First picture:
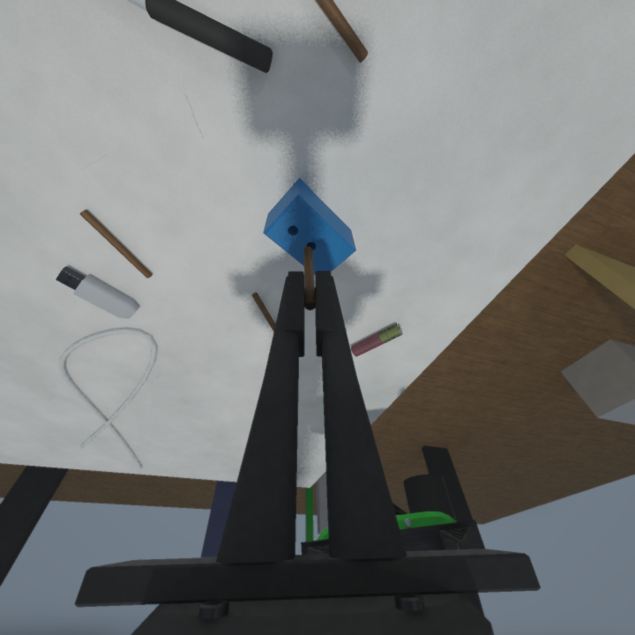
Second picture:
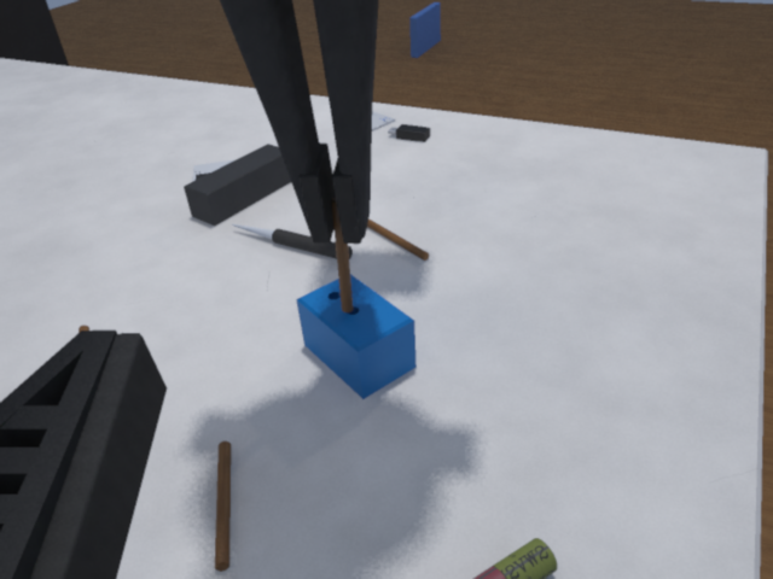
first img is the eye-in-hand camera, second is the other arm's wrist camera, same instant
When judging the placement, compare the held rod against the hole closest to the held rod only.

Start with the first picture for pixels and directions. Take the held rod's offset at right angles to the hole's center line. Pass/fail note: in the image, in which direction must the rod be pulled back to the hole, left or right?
Right
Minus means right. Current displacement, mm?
1.8 mm
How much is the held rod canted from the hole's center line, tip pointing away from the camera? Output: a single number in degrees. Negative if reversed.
2
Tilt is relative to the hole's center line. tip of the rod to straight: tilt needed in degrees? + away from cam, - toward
-2°
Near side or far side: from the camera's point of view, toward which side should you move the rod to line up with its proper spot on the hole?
Near side
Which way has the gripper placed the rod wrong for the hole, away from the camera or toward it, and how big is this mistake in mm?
Away from the camera, 1.3 mm.
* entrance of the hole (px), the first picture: (311, 246)
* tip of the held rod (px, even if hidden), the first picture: (308, 249)
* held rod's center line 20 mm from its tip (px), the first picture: (308, 269)
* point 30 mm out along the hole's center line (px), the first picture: (311, 278)
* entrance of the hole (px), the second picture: (352, 310)
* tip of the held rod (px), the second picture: (347, 310)
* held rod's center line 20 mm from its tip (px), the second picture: (343, 267)
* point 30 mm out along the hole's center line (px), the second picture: (345, 247)
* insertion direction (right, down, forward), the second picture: [0.06, 0.80, 0.60]
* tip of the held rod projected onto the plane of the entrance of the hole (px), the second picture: (347, 312)
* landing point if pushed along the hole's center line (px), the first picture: (308, 248)
